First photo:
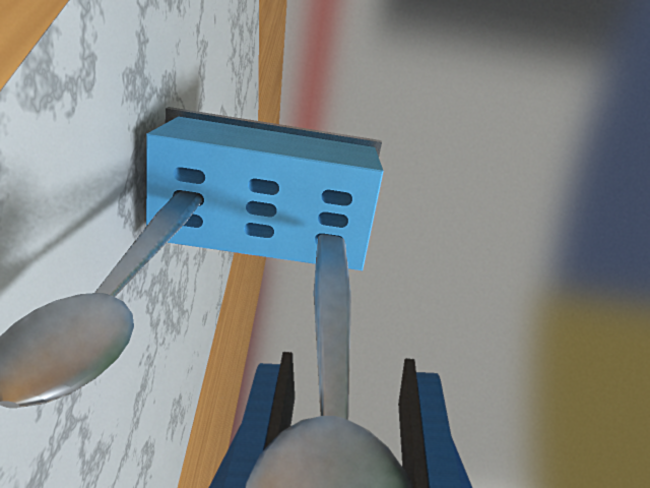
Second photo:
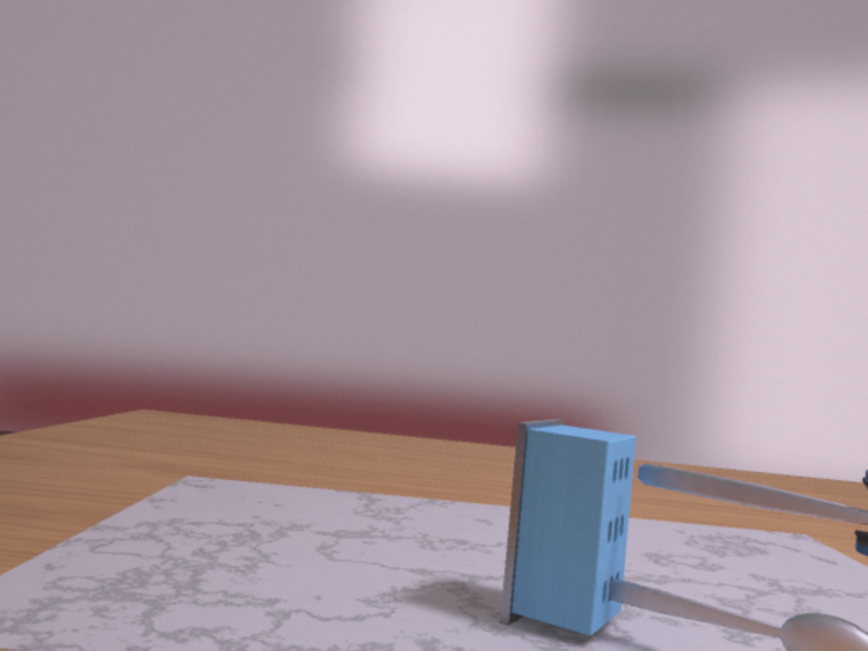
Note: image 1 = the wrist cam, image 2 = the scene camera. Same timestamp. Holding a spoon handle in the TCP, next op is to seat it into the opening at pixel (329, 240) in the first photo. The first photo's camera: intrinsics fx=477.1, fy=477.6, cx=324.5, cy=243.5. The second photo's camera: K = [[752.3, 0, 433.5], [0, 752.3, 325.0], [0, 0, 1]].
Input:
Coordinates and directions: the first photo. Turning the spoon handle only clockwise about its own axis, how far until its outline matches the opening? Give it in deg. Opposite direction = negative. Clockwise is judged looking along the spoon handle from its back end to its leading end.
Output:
-1

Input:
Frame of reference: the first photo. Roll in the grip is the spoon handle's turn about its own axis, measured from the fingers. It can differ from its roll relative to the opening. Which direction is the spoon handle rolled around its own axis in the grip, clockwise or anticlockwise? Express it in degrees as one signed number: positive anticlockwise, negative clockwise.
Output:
-9

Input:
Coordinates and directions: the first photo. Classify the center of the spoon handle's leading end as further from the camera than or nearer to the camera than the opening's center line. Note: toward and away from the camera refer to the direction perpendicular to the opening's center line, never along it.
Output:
nearer

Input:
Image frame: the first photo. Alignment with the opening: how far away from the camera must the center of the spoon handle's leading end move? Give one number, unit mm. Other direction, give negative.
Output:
4.8

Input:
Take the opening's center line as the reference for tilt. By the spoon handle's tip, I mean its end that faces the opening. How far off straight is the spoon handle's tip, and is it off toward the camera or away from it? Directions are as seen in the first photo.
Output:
6°, away from the camera

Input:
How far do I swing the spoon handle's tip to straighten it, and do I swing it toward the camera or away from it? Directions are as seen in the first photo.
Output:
6°, toward the camera

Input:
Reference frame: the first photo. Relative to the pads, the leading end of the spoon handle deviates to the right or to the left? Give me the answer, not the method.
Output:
left

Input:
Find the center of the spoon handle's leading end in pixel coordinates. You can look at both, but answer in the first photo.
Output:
(331, 238)

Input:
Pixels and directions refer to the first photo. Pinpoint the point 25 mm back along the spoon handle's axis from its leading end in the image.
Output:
(331, 257)

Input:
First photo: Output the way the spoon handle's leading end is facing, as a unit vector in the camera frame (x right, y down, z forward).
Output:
[0.01, -0.30, 0.95]

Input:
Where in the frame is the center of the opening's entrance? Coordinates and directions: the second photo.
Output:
(626, 469)

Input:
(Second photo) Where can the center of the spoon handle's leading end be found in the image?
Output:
(639, 472)

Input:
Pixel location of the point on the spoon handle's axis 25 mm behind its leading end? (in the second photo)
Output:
(685, 481)

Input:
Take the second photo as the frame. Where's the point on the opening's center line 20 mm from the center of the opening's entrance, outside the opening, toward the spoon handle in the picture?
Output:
(663, 475)

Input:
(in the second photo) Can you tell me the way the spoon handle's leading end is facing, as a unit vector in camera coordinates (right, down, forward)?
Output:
[-0.78, -0.07, 0.62]

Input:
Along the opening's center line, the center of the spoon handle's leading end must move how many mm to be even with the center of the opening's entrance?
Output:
8.3 mm

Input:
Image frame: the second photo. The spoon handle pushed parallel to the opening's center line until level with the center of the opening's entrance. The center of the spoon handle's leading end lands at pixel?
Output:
(624, 469)

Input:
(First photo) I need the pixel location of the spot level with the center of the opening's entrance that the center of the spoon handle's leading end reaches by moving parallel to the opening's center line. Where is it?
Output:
(331, 230)

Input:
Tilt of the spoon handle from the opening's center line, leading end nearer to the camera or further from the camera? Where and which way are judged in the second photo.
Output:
further
